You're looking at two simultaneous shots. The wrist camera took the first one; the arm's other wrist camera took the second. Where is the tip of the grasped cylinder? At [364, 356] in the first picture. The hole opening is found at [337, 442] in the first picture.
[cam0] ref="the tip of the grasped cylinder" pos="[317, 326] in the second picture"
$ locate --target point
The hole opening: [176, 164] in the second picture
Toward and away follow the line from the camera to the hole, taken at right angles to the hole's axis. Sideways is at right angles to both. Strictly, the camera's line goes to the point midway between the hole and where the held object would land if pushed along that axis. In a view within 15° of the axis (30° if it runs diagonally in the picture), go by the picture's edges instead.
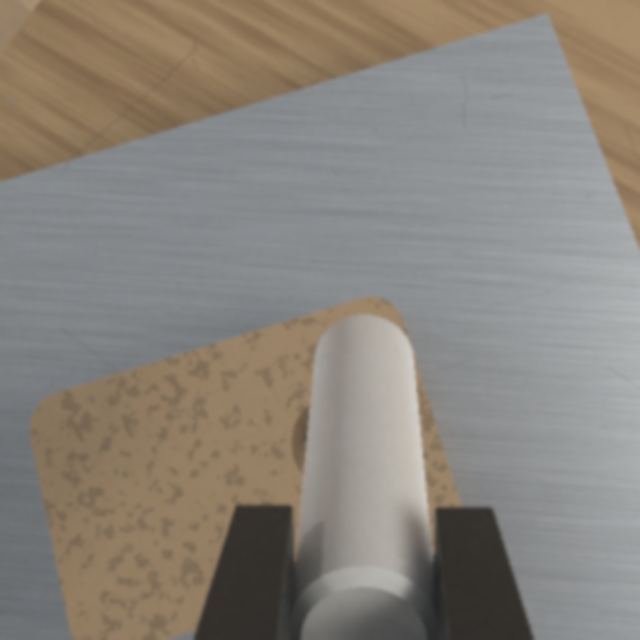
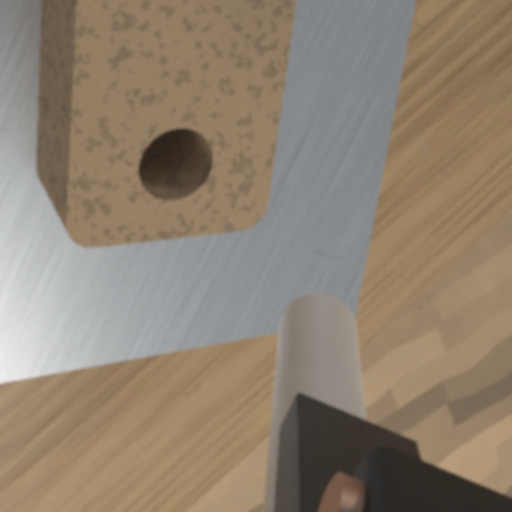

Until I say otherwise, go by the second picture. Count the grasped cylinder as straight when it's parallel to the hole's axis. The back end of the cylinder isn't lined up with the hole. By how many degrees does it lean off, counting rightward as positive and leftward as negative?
-17°
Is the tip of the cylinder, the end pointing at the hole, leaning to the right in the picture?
Yes
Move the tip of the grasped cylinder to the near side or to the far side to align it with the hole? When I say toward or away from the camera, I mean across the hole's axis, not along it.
Near side
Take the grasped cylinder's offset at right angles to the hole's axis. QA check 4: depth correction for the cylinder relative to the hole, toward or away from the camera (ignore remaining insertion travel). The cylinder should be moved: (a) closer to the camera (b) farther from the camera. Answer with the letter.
a
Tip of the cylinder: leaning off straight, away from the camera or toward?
Away
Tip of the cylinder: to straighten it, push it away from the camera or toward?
Toward
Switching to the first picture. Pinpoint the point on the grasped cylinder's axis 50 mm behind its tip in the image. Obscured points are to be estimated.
[363, 615]
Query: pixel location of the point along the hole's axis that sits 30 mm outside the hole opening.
[322, 443]
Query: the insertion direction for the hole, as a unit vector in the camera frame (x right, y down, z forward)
[0.08, 0.28, 0.96]
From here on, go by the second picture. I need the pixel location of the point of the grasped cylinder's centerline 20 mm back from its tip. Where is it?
[318, 389]
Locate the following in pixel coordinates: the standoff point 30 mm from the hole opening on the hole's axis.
[236, 233]
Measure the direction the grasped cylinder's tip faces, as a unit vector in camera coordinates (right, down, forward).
[0.03, -0.25, 0.97]
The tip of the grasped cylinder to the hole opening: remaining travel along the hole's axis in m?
0.0468 m
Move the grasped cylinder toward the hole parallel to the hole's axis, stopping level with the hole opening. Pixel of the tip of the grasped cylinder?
[211, 204]
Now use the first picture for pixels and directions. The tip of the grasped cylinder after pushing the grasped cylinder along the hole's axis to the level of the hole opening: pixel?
[376, 375]
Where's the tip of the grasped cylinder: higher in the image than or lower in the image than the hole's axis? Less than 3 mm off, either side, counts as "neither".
Higher
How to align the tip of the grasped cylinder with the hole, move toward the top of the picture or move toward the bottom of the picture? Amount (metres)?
Down, 0.0112 m
